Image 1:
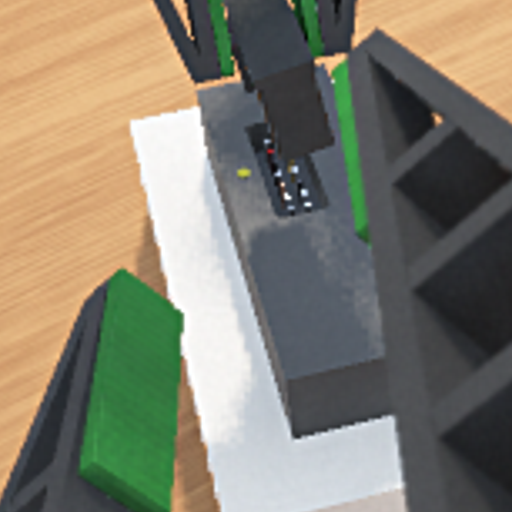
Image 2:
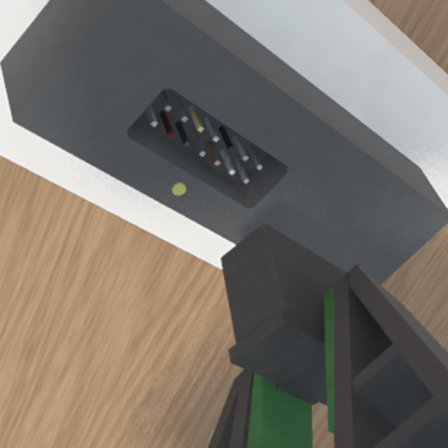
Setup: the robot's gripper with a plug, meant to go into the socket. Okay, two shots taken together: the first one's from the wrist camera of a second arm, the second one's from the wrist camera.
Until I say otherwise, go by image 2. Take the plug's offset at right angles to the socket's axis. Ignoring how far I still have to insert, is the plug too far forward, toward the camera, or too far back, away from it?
It's too far back.
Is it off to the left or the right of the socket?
right
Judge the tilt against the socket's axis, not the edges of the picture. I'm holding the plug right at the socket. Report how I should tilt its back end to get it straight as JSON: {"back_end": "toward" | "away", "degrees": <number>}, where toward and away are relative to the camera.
{"back_end": "toward", "degrees": 3}
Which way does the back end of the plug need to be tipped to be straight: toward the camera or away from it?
The back end needs to be tipped toward the camera.
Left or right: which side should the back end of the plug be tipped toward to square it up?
Right
